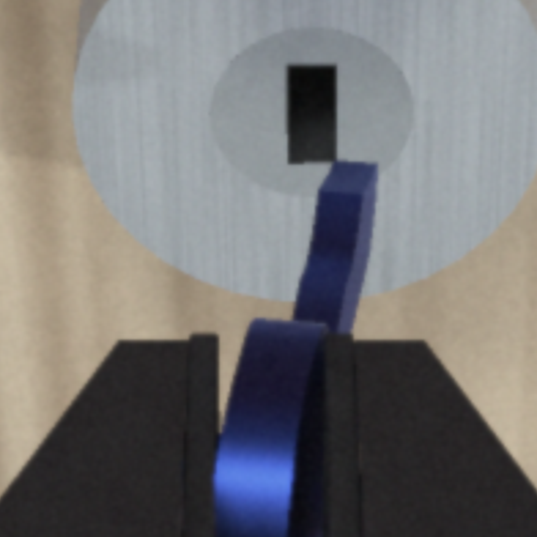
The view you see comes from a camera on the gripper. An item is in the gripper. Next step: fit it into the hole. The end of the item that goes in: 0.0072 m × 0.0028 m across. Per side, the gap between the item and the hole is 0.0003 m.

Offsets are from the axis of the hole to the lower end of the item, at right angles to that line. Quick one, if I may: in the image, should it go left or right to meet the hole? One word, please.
left
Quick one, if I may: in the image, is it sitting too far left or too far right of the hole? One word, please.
right
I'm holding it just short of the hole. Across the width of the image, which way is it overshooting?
To the right.
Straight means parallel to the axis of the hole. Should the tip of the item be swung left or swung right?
It should be swung left.
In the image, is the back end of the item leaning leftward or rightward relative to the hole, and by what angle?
Leftward, 8.0°
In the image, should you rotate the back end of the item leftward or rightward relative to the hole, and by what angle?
Rightward, 8.0°
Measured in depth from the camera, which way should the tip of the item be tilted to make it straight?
Toward the camera
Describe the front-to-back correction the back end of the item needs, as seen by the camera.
Leaning away from the camera
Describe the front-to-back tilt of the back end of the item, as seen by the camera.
Leaning toward the camera
